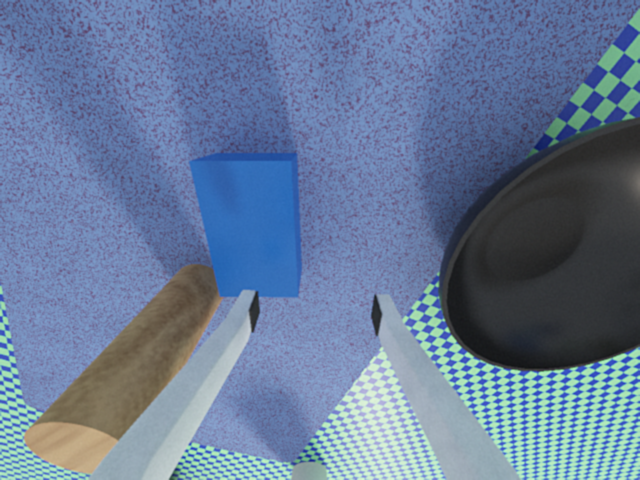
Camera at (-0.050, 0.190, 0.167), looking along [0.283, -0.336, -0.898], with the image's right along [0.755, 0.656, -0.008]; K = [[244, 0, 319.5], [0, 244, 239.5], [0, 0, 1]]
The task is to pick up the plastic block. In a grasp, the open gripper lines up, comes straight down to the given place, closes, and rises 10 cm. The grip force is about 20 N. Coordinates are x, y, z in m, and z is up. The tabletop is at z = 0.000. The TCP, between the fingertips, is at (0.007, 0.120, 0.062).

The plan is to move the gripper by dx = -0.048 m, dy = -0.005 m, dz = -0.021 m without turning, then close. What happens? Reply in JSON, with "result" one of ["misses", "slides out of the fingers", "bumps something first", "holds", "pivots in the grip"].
{"result": "misses"}

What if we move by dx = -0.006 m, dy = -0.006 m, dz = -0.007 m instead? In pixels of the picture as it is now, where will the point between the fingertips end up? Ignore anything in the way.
(301, 296)

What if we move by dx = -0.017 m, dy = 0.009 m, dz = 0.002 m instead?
(302, 278)

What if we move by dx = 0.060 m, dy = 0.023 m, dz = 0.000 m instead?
(419, 332)

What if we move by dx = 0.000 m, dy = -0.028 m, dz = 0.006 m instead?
(283, 339)

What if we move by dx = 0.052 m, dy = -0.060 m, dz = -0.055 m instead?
(318, 331)

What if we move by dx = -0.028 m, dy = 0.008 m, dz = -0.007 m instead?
(286, 258)

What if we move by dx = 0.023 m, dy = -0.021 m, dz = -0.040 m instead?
(322, 299)

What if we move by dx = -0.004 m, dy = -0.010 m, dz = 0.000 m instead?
(299, 310)
